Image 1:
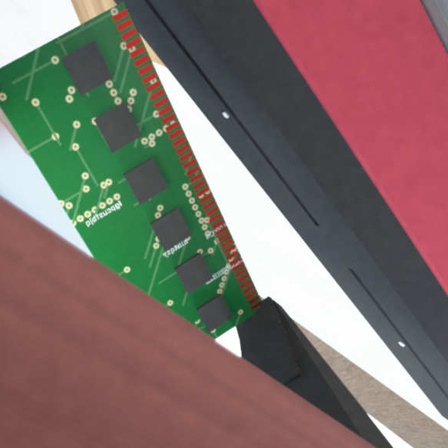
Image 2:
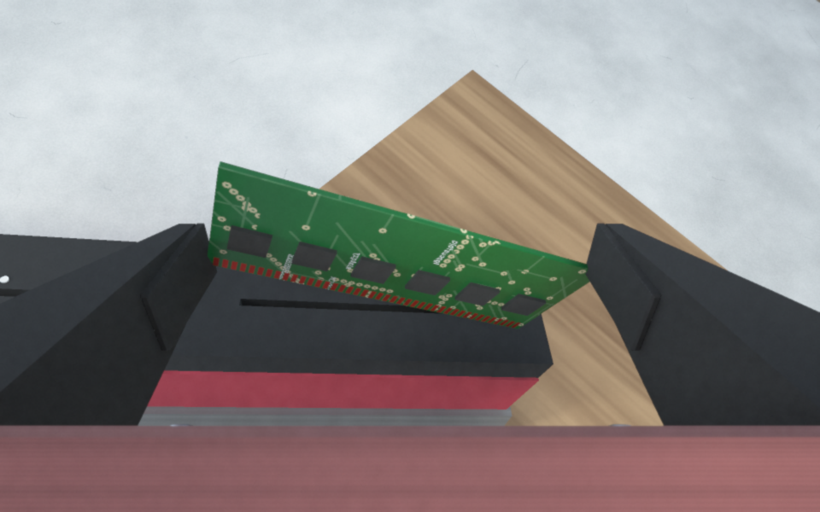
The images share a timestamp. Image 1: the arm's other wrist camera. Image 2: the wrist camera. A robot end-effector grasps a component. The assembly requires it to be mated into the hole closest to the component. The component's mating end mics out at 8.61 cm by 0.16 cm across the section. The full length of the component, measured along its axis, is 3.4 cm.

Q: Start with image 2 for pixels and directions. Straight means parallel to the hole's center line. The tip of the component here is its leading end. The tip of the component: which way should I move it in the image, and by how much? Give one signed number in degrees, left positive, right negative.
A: -14°
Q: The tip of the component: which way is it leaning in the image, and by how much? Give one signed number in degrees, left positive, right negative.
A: 14°
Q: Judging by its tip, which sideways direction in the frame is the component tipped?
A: Left
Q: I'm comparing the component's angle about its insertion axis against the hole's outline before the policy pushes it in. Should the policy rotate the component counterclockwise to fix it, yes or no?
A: Yes.
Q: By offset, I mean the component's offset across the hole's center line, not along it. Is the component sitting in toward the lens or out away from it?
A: in
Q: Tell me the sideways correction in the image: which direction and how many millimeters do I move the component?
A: Right, 3 mm
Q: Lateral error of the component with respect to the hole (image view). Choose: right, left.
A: Left
